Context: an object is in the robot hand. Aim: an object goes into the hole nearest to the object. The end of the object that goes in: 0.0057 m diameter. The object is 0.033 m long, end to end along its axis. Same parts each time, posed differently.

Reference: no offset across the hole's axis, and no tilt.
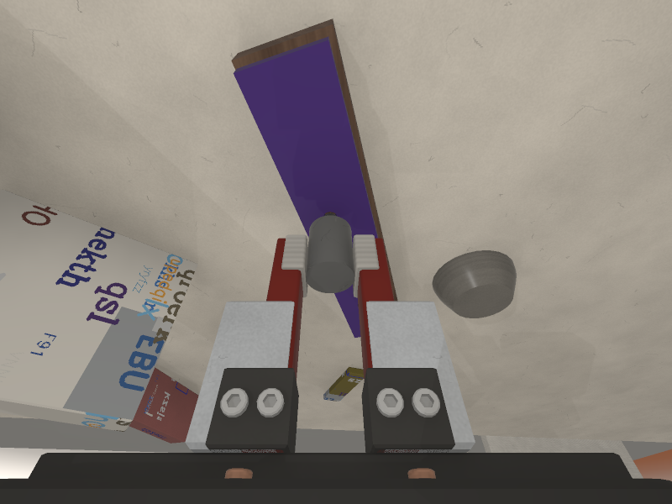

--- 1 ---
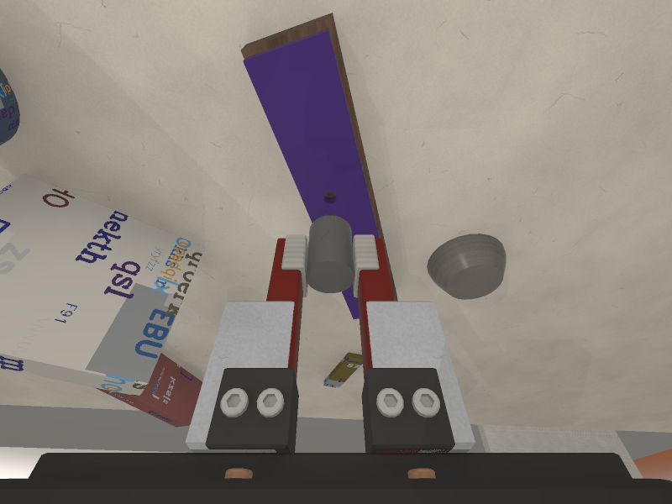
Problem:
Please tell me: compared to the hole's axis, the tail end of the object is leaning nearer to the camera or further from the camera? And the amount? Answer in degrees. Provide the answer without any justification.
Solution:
0 degrees

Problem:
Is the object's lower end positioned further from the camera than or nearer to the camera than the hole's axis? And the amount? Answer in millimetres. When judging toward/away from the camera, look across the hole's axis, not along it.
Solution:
0.0 mm

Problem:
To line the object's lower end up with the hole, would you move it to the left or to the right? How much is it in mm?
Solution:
left, 0.1 mm
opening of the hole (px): (330, 198)

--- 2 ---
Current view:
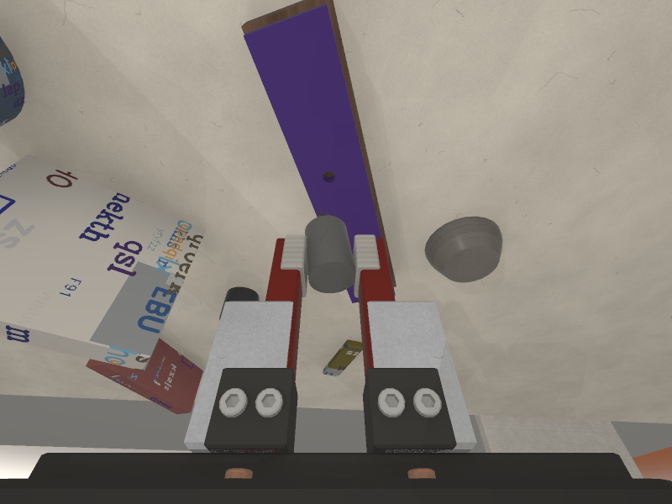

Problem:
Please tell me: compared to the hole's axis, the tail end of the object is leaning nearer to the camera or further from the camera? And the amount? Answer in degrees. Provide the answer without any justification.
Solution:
0 degrees

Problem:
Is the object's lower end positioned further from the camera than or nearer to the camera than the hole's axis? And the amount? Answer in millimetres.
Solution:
further, 5.2 mm

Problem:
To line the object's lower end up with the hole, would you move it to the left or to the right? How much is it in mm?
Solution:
right, 2.0 mm
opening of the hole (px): (328, 177)

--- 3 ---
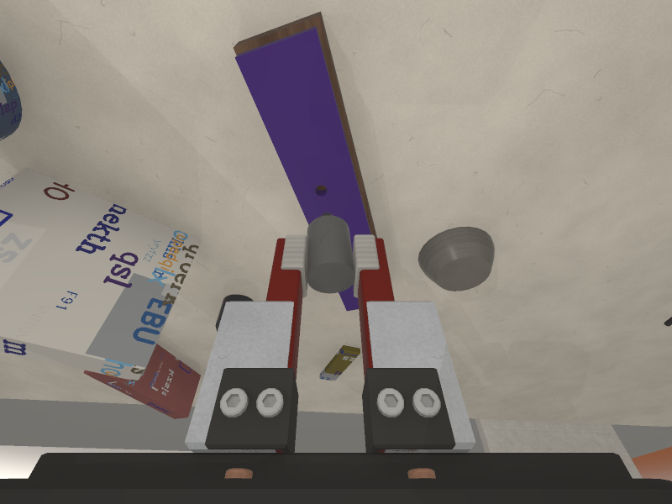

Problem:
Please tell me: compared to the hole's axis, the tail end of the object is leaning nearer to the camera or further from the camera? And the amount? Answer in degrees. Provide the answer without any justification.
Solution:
further, 1 degree

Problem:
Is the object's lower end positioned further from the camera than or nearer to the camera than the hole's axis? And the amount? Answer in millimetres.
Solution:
nearer, 1.0 mm

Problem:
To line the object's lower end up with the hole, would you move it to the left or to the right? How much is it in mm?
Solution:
left, 2.9 mm
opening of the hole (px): (321, 190)

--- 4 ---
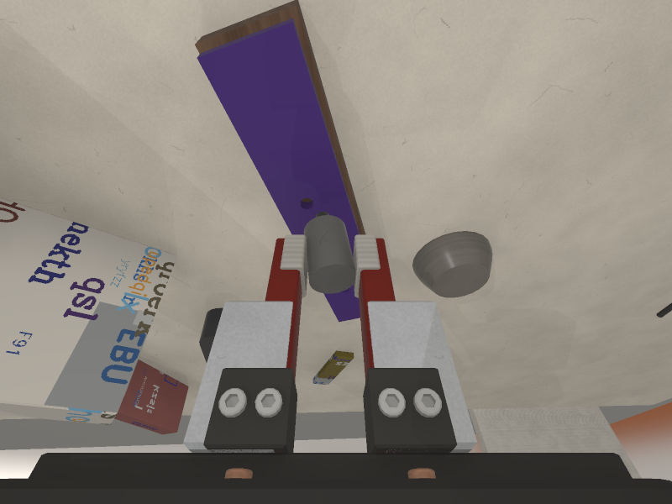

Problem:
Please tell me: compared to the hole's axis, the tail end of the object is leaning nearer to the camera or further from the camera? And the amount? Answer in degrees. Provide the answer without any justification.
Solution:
further, 1 degree

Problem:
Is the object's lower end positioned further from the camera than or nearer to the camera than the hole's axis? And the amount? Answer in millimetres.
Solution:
further, 2.4 mm

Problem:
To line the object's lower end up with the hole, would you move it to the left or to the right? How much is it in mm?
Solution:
left, 6.3 mm
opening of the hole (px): (306, 203)

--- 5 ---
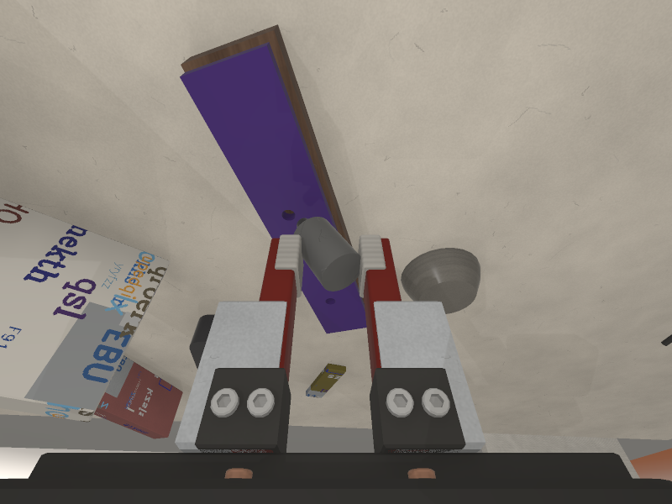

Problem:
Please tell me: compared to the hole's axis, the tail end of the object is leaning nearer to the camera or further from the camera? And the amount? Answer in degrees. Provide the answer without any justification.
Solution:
nearer, 9 degrees

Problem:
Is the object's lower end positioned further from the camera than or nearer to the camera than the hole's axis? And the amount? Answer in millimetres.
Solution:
nearer, 2.3 mm

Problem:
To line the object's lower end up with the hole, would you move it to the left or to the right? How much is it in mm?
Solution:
left, 6.3 mm
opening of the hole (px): (288, 215)
